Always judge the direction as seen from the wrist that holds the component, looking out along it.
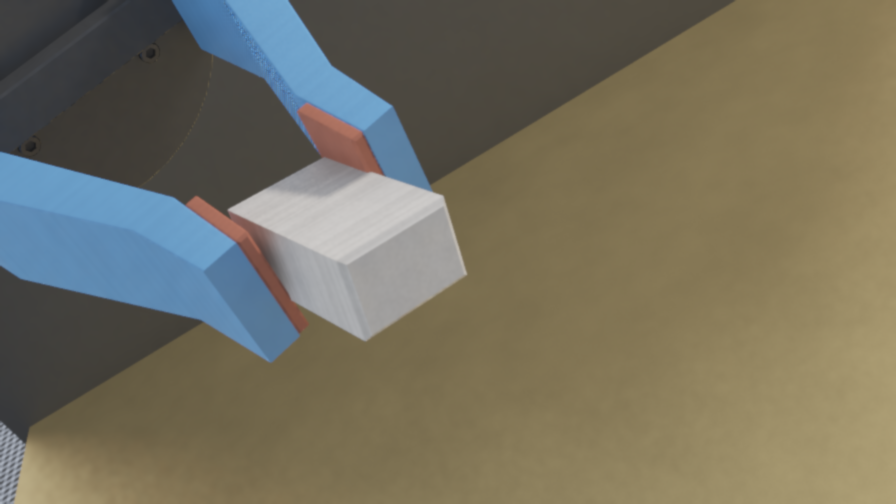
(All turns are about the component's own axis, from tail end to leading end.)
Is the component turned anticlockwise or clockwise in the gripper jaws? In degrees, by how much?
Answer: anticlockwise, 14 degrees

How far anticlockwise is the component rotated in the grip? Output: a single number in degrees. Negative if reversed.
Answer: +14
